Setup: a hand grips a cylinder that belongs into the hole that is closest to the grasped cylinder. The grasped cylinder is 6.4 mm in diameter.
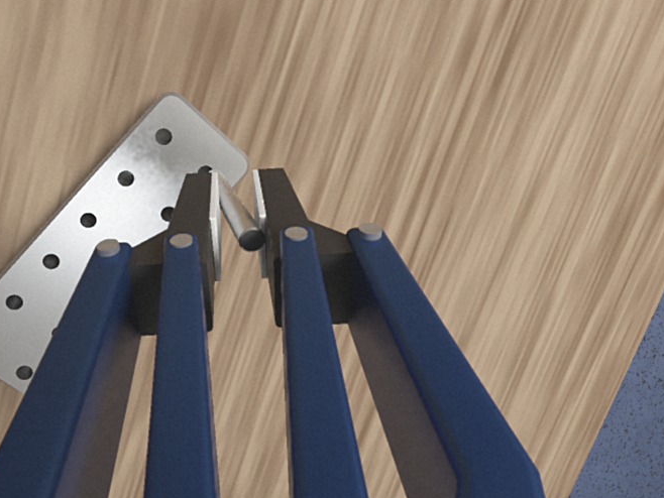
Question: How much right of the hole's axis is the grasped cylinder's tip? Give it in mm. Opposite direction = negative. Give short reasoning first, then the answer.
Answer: Tip at [214, 177], hole at [205, 173]
Gap along the axis ≈ 24.4 mm
Pushed straight in, it lands at [207, 166]
Its miss has a component of 1.9 px right
Scale that way ≈ 2.42 px/mm
Offset = 1.9 / 2.42 = 0.8 mm
So: 0.8
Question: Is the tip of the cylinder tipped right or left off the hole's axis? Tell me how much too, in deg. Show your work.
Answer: Tip at [214, 177]
50 mm back along its center line: [246, 230]
If it were straight, that would be at [238, 217]
The difference has a component of 7.8 px right
At about 3.99 px/mm, that's 7.8 / 3.99 = 2.0 mm
Its rear end leans asin(2.0 / 50) = 2° that way, so its tip points left
So: left, 2°
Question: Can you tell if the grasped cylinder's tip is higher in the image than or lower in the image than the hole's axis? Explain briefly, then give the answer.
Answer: Tip at [214, 177], hole at [205, 173]
Gap along the axis ≈ 24.4 mm
Pushed straight in, it lands at [207, 166]
Its miss has a component of 7.0 px up in the image
Scale that way ≈ 2.39 px/mm
Offset = 7.0 / 2.39 = 2.9 mm
So: higher
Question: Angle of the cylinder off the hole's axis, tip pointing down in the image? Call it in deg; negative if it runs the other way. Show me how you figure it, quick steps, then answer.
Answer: Tip at [214, 177]
50 mm back along its center line: [246, 230]
If it were straight, that would be at [238, 217]
The difference has a component of 14.2 px down in the image
At about 3.89 px/mm, that's 14.2 / 3.89 = 3.7 mm
Its rear end leans asin(3.7 / 50) = 4° that way, so its tip points up in the image
So: -4
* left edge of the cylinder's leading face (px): [206, 178]
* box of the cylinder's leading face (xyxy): [206, 170, 222, 185]
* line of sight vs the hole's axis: 12°
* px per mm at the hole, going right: 2.4
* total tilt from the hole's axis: 5°
